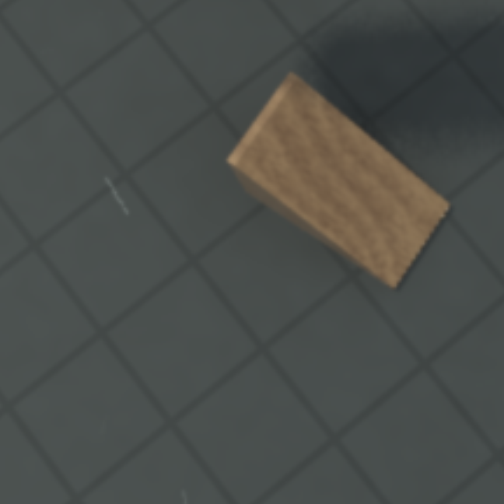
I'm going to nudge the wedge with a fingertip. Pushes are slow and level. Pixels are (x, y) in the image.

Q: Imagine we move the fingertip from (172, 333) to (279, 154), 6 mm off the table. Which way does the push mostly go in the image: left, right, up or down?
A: up

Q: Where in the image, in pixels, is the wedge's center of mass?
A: (323, 175)

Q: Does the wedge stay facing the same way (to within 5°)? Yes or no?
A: No
